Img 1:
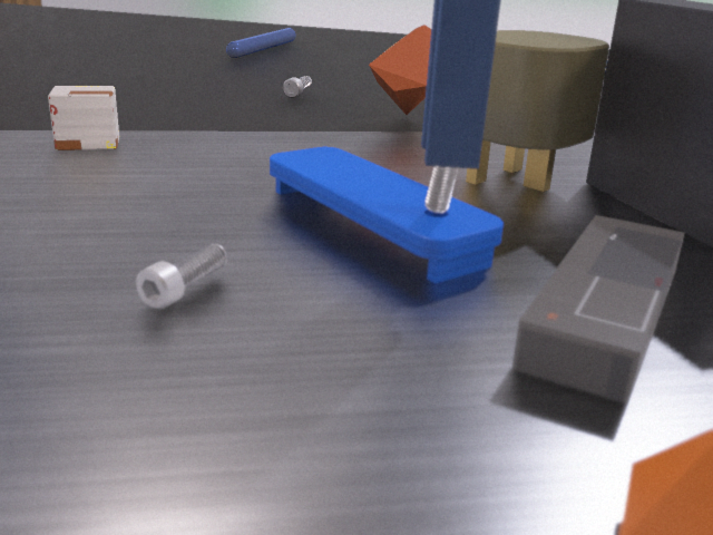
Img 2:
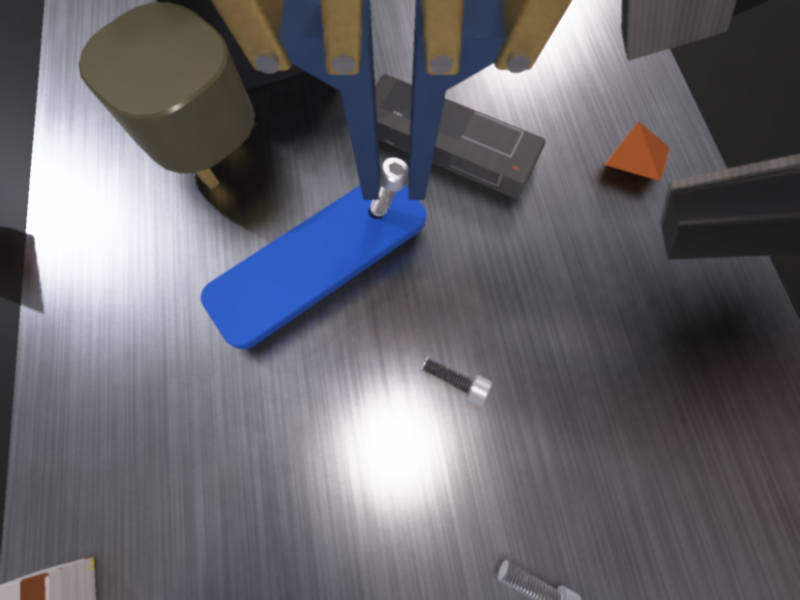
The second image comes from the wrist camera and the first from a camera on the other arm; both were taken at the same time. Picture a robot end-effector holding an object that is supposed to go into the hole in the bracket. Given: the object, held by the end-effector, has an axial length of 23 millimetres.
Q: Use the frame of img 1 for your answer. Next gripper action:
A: Swing the object's top 7.4° left and 15.3° farther from the camera, pivoting on its lower end. Move the object 0.7 mm farther from the camera. Then push it straight in.
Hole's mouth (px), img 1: [436, 213]
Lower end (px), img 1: [436, 206]
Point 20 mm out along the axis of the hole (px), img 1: [443, 135]
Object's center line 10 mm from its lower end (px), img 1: [444, 173]
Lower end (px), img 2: [378, 209]
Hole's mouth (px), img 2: [376, 211]
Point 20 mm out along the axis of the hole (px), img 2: [374, 180]
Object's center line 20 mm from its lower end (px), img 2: [393, 173]
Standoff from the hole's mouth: 2.0 mm
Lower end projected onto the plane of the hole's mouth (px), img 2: [378, 211]
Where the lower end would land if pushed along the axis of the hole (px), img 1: [435, 213]
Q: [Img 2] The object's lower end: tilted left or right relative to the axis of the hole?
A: Left
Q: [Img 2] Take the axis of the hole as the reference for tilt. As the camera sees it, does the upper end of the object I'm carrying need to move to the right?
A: No
